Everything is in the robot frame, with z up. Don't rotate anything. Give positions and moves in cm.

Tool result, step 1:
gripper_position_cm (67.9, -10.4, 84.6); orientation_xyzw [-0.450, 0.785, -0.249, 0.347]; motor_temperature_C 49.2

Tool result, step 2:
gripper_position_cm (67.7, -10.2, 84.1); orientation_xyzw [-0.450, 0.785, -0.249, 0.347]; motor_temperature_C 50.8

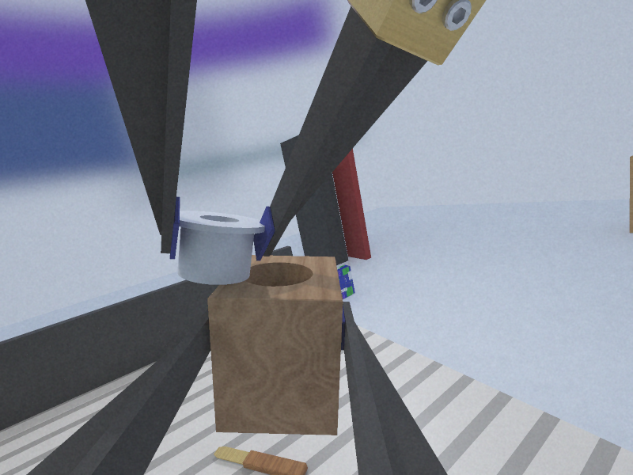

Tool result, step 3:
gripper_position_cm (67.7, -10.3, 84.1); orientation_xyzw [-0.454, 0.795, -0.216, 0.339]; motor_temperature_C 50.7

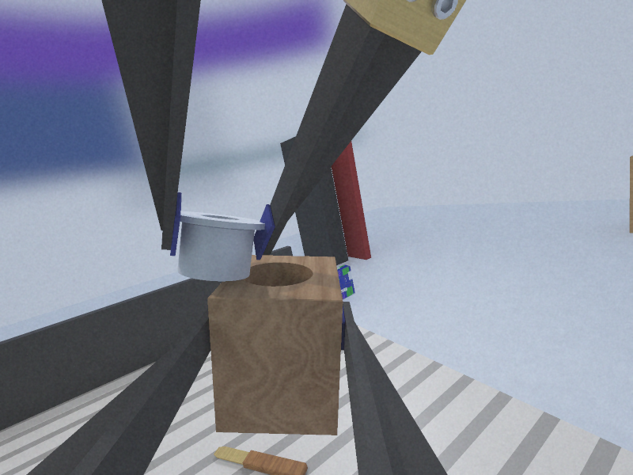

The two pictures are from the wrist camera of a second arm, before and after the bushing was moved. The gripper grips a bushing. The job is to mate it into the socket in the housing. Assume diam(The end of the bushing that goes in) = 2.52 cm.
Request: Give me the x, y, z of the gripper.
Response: (67.7, -10.3, 84.1)
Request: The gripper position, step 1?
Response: (67.9, -10.4, 84.6)
